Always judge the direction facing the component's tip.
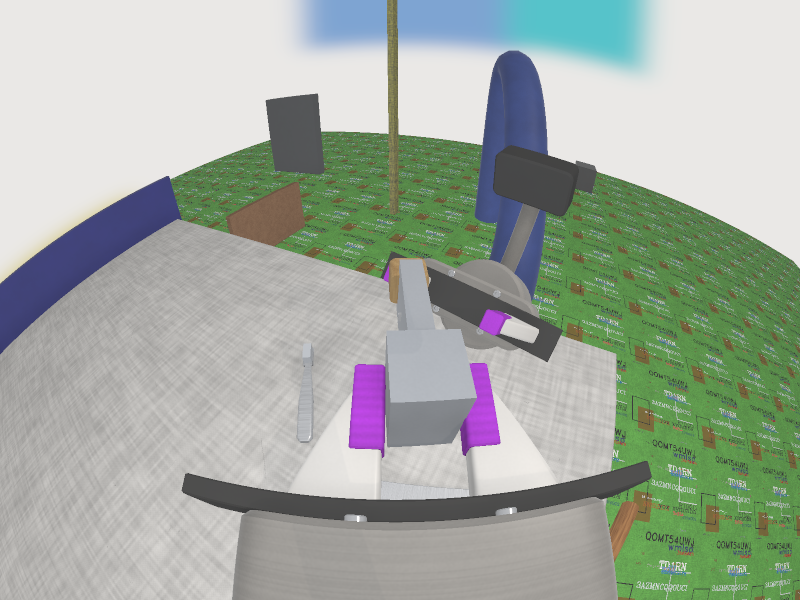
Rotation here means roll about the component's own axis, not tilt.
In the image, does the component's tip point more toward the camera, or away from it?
away
